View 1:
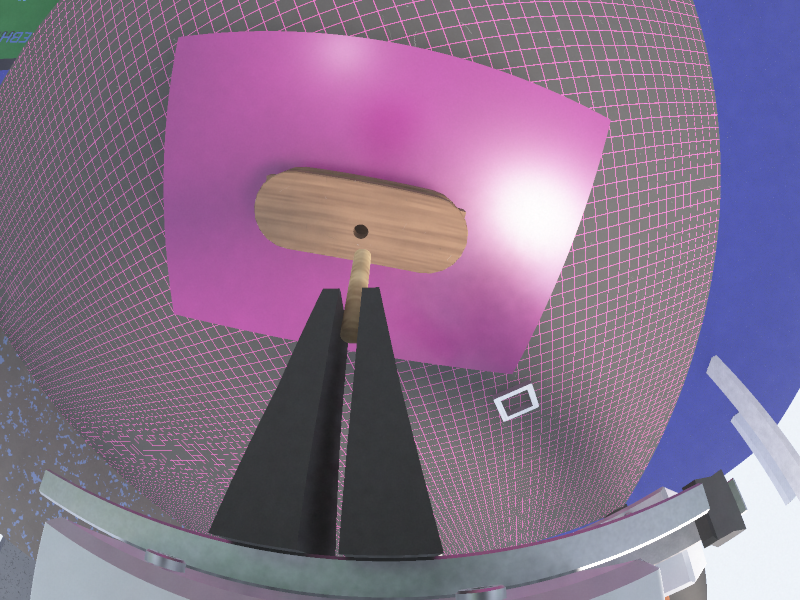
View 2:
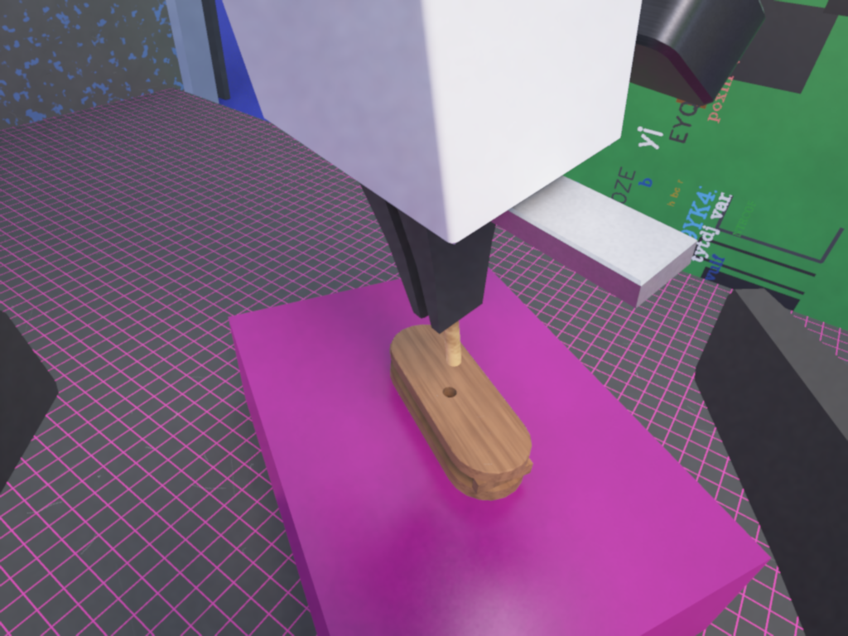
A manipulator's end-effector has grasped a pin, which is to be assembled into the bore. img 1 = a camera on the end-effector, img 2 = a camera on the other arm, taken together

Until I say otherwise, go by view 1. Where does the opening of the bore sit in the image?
[360, 231]
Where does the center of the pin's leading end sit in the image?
[362, 256]
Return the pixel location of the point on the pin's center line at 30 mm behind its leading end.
[352, 329]
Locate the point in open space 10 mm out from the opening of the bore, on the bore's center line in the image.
[358, 241]
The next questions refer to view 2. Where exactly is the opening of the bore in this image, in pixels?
[449, 392]
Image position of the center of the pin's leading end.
[454, 360]
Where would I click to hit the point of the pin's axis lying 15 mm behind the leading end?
[451, 329]
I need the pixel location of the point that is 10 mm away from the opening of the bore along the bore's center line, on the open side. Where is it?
[452, 372]
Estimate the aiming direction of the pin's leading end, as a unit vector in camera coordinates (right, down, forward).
[0.09, 0.70, 0.71]
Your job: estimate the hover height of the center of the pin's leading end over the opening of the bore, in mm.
18 mm
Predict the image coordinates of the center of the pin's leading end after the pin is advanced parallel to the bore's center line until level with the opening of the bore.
[449, 397]
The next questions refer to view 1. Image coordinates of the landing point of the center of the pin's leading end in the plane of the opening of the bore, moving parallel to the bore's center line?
[366, 236]
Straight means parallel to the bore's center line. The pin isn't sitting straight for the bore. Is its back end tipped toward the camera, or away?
Away
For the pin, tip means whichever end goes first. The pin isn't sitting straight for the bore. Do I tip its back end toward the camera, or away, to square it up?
Toward
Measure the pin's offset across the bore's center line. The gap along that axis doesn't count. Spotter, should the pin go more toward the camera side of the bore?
Yes
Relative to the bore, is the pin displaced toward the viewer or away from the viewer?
Away from the viewer
